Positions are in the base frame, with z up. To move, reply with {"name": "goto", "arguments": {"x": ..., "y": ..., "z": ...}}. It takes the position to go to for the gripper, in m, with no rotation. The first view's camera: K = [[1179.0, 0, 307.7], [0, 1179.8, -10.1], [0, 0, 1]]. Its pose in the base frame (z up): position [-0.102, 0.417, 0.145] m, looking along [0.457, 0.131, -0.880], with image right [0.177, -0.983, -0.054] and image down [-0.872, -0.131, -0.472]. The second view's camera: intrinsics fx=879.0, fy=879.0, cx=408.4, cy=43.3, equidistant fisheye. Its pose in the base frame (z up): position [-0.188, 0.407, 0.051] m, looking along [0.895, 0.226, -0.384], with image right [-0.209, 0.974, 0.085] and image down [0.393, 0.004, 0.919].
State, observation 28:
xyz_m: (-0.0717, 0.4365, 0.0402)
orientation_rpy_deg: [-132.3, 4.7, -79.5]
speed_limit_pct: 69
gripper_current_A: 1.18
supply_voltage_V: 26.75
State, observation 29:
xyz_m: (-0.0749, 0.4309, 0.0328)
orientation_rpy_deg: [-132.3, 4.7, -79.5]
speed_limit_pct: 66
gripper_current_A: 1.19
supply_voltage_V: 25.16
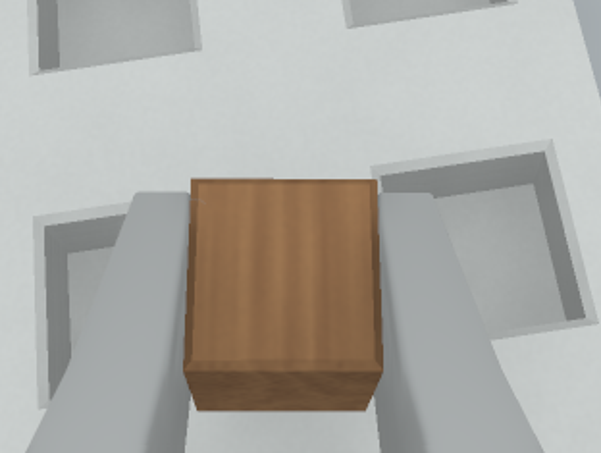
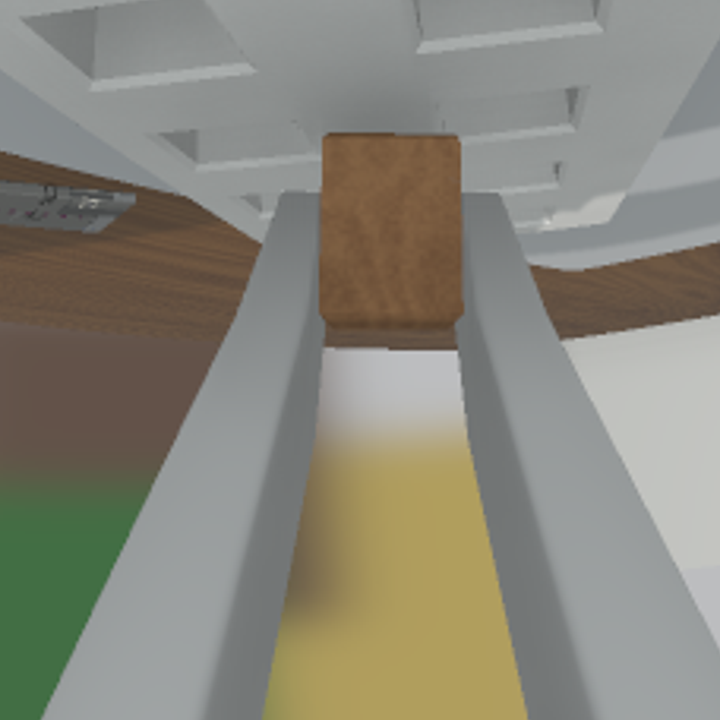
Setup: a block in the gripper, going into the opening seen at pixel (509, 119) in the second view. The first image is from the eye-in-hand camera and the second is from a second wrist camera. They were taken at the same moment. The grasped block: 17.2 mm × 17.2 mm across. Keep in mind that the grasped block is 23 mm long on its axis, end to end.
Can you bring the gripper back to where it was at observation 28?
{"name": "goto", "arguments": {"x": -0.0717, "y": 0.4365, "z": 0.0402}}
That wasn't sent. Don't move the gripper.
{"name": "goto", "arguments": {"x": -0.0749, "y": 0.4309, "z": 0.0328}}
